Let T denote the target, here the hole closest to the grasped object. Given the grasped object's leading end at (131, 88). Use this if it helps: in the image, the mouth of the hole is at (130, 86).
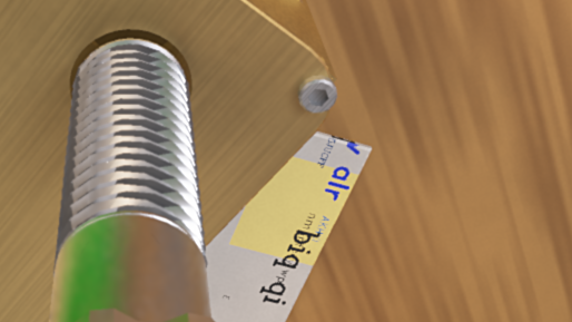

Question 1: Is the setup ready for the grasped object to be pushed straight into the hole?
Yes. It's lined up and straight, so push it straight in.
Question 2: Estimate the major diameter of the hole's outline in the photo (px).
122
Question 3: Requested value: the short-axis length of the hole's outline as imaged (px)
110
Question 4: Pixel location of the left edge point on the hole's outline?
(69, 86)
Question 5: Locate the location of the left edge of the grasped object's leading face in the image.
(78, 88)
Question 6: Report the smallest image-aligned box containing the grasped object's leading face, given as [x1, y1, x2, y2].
[78, 40, 183, 134]
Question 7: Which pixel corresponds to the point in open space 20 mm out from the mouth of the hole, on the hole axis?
(130, 143)
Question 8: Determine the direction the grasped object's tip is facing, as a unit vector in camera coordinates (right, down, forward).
[0.00, -0.53, 0.85]
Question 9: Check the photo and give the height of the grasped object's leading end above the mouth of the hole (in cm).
0.16
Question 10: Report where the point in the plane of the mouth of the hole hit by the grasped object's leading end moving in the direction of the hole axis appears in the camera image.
(131, 84)
